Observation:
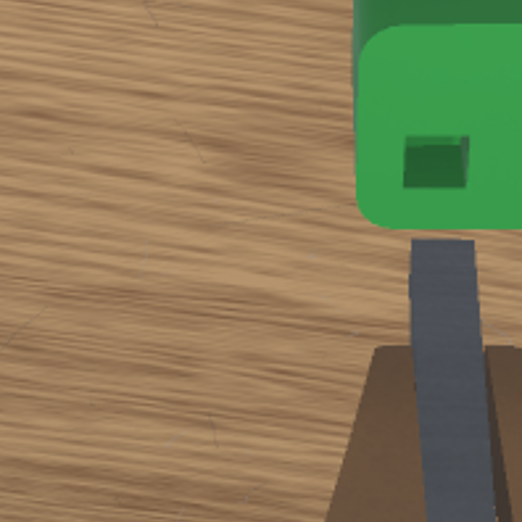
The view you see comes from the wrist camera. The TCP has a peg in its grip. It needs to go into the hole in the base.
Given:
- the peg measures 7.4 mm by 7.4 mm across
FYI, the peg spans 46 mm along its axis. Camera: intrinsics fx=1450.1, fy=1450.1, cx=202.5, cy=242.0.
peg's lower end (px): (441, 261)
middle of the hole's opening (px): (436, 162)
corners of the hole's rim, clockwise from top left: (405, 136), (469, 136), (465, 188), (403, 188)
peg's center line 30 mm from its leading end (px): (451, 459)
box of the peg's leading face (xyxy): [408, 238, 474, 283]
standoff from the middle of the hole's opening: 22.8 mm
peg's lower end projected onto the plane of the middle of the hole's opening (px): (429, 153)
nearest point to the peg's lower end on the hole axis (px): (447, 270)
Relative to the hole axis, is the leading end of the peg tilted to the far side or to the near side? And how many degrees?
near side, 5°
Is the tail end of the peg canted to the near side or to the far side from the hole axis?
far side
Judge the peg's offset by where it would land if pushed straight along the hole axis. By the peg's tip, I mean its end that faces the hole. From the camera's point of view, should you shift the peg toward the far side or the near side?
The far side
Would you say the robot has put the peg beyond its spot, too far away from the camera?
No
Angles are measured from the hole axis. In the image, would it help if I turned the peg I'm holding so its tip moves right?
No
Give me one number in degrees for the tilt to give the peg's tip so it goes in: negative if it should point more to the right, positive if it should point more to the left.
+2°
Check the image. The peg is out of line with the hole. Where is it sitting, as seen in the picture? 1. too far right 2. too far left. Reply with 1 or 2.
2
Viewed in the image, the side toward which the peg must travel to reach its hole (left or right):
Right
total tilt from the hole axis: 6°
